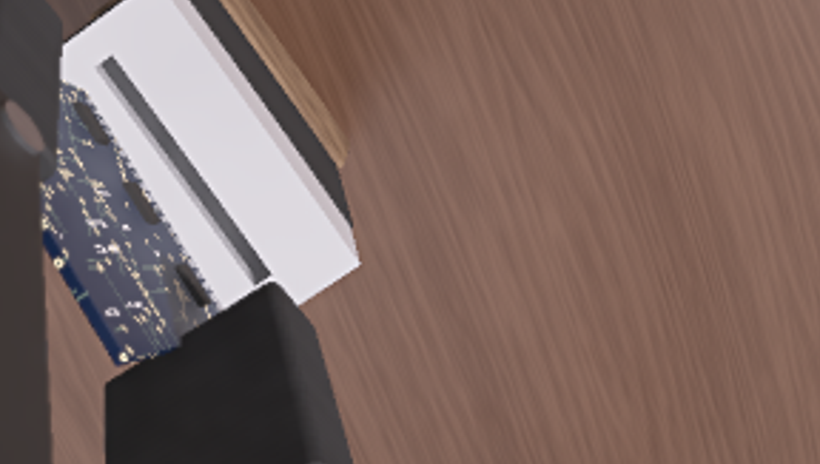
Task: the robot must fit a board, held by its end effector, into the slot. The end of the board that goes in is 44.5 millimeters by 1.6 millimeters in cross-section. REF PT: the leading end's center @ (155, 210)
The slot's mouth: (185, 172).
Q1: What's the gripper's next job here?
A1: Swing the board's back end 10° to the right and 17° toward the bottom of the picture, pivoting on its leading end. Move the board 3 mm to the right and 2 mm toward the top of the picture. Then slide it straight in.
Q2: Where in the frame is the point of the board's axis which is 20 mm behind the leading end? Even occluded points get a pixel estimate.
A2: (118, 203)
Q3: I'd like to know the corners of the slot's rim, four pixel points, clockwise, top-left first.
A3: (94, 67), (112, 54), (272, 274), (254, 286)
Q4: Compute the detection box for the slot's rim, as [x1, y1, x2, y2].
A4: [94, 54, 272, 286]
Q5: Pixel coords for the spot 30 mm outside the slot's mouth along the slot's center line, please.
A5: (171, 220)
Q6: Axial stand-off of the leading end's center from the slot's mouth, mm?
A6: Hard to tell from nearly end-on: roughly 13 to 34 mm. A side view would settle it.
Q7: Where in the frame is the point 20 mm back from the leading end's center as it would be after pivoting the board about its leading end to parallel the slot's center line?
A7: (143, 248)
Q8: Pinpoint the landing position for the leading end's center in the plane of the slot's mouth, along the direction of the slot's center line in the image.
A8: (165, 180)
